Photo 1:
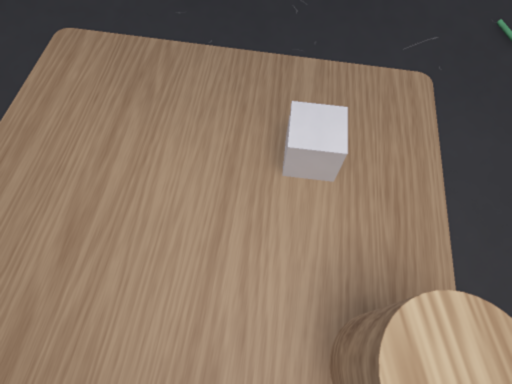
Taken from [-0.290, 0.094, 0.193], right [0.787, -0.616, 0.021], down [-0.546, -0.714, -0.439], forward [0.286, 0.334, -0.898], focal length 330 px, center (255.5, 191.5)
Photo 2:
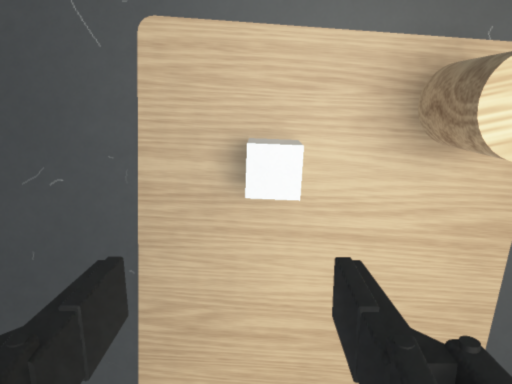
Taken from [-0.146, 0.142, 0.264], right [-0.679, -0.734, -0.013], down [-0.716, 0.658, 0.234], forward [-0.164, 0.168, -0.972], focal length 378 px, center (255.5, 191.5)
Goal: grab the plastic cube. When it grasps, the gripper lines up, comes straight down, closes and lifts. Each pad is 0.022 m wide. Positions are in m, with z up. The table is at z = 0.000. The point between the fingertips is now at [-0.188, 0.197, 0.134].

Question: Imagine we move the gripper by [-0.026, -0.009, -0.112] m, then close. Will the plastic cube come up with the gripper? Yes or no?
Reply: No

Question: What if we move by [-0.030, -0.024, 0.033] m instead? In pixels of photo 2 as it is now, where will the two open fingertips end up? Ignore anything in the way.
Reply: [217, 359] and [482, 361]

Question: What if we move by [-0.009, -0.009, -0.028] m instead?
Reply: [176, 258] and [350, 258]

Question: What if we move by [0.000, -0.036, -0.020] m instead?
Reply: [202, 211] and [390, 211]

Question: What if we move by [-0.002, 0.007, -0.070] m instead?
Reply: [163, 237] and [301, 237]

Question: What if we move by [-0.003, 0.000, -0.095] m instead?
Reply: [183, 217] and [308, 217]

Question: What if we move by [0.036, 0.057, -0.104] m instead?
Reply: [81, 227] and [200, 228]

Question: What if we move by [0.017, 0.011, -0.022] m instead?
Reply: [97, 251] and [278, 252]

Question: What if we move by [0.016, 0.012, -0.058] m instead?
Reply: [126, 227] and [275, 227]
